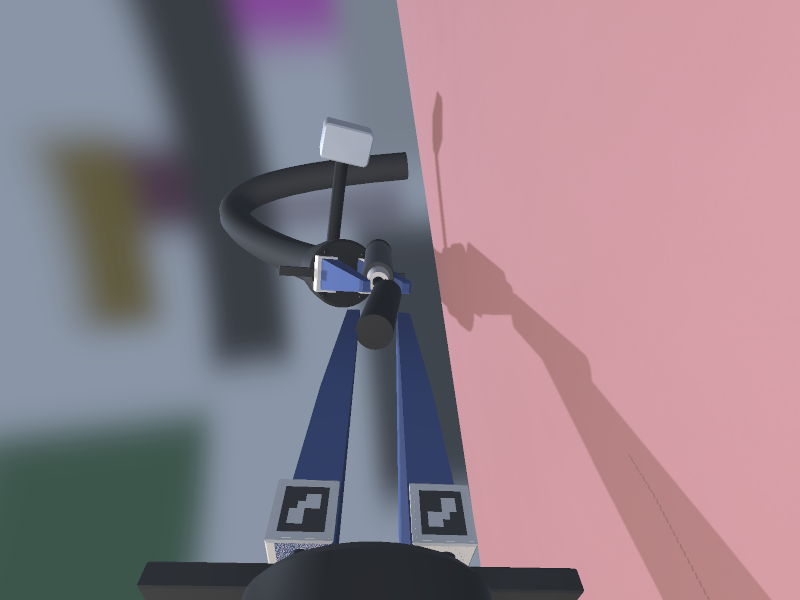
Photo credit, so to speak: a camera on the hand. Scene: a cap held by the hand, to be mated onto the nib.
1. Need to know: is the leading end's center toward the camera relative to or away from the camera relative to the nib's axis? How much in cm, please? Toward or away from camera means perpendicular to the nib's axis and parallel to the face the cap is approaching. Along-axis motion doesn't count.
away, 0.44 cm
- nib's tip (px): (378, 285)
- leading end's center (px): (386, 293)
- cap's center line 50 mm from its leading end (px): (376, 325)
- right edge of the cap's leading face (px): (401, 293)
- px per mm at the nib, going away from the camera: 1.6
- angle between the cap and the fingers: 15°
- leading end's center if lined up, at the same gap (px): (378, 286)
